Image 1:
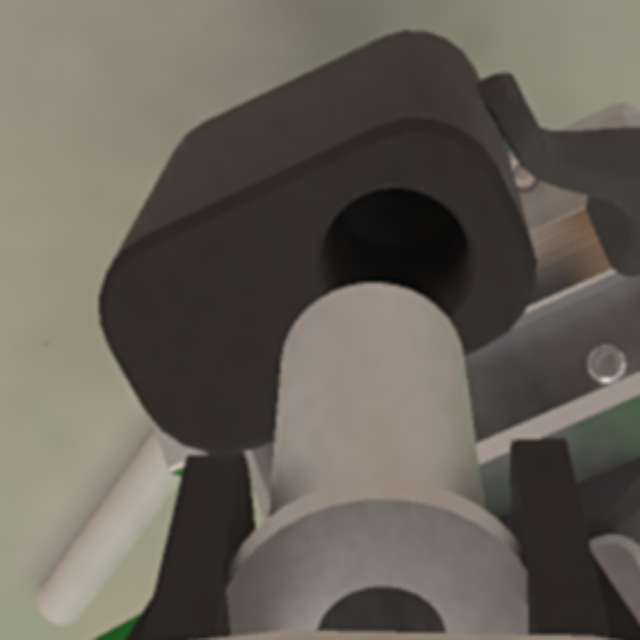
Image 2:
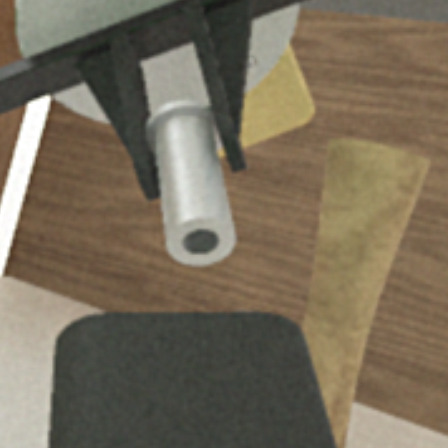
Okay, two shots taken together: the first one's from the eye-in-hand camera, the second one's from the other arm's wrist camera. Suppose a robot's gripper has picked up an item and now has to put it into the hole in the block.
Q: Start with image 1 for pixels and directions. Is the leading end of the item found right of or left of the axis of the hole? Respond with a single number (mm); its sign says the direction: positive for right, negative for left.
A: -1.5
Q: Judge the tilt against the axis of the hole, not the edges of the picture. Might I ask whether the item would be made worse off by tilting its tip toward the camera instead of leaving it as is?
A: Yes
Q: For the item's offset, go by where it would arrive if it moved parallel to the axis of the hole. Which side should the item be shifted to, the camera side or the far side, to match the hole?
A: The far side, 1.0 mm.
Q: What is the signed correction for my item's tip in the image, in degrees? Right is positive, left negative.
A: 2°
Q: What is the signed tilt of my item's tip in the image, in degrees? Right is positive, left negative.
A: -2°
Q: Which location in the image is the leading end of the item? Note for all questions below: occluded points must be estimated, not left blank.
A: (373, 367)
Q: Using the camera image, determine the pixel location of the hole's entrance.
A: (395, 262)
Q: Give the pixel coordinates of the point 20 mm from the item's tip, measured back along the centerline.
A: (377, 516)
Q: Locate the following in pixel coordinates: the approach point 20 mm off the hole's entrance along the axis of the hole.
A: (395, 340)
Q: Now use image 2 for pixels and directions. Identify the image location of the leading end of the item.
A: (201, 241)
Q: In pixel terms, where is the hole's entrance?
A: (227, 356)
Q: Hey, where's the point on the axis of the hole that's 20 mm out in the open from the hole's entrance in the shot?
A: (211, 266)
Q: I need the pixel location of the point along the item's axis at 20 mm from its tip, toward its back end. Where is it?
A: (189, 170)
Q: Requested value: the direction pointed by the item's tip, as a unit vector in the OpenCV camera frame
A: [0.03, 0.63, -0.78]
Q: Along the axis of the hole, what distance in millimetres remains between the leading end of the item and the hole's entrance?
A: 28.3 mm
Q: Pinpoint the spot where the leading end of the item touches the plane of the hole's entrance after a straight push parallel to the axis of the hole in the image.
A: (220, 363)
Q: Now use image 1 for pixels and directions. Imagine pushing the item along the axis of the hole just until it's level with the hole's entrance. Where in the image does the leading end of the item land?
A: (378, 251)
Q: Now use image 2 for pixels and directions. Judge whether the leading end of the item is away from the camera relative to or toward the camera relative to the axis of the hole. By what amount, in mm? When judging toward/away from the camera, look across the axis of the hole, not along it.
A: 1.3 mm away
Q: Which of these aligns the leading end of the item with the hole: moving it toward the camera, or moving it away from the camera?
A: toward
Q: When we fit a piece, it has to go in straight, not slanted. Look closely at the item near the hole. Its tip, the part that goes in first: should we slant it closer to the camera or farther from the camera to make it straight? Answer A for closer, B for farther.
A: A
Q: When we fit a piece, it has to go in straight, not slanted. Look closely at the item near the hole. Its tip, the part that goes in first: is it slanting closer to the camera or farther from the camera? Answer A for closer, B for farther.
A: B
